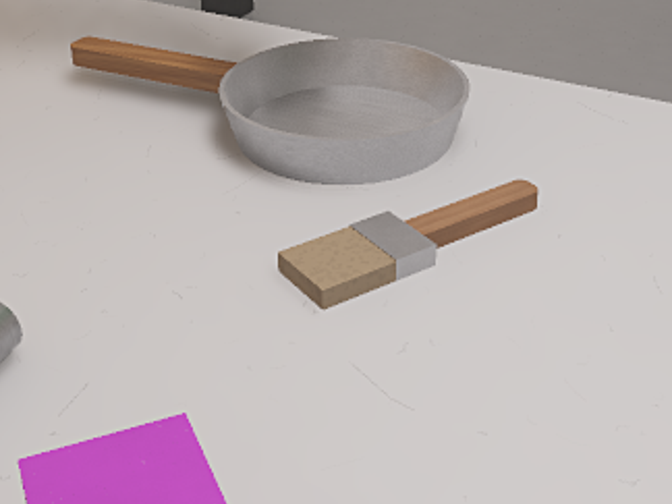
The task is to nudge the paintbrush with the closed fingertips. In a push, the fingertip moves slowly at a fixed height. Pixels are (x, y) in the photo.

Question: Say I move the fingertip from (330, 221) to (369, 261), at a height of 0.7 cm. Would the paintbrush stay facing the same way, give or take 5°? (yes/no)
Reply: no
